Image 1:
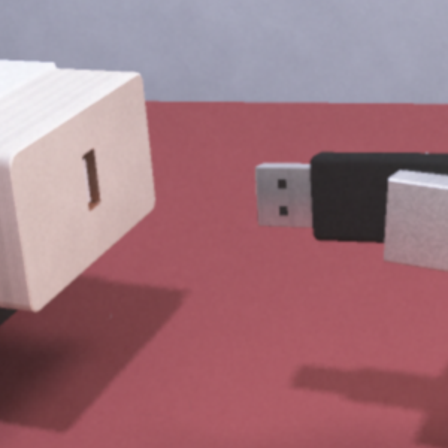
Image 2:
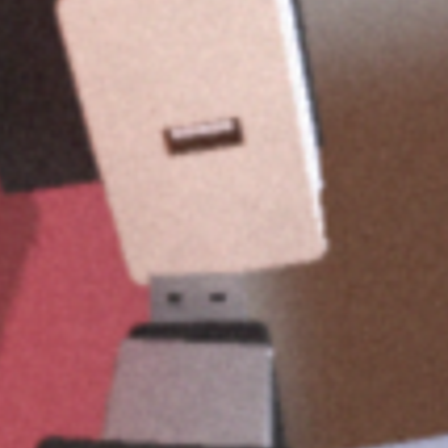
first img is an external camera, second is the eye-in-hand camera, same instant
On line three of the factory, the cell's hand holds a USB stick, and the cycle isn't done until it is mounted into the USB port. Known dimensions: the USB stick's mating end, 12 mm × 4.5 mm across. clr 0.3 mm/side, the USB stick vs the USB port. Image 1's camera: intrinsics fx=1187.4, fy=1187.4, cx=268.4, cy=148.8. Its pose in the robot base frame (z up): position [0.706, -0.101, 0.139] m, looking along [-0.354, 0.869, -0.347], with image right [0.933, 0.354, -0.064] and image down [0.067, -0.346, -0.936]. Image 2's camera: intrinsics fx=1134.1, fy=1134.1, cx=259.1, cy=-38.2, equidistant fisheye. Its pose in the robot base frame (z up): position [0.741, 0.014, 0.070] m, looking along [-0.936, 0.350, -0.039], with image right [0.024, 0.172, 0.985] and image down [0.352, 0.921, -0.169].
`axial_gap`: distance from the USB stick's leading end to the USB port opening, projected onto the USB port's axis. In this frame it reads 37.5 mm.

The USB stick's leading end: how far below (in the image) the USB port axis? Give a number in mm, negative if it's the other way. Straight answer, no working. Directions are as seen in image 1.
0.0
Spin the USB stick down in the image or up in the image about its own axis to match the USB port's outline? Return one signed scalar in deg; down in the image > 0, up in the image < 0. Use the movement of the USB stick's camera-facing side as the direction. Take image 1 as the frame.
11
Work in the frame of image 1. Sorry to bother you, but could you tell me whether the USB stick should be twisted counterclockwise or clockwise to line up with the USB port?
Counterclockwise
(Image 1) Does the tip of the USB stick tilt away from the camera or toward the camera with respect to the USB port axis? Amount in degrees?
2 degrees away
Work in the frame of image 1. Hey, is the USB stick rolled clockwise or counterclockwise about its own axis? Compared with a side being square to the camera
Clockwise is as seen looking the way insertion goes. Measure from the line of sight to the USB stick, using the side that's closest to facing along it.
counterclockwise
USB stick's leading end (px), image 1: (260, 194)
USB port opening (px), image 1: (91, 179)
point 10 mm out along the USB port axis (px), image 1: (134, 183)
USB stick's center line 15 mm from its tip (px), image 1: (331, 196)
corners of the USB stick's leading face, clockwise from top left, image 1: (254, 166), (263, 163), (266, 221), (257, 226)
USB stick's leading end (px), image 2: (194, 285)
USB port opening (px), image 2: (203, 137)
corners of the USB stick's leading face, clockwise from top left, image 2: (148, 272), (241, 270), (240, 298), (149, 300)
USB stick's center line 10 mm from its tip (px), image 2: (198, 333)
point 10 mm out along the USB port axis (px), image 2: (201, 169)
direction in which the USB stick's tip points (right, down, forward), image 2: [-0.09, -0.33, 0.94]
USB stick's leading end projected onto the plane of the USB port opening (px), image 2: (201, 143)
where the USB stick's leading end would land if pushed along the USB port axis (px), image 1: (94, 180)
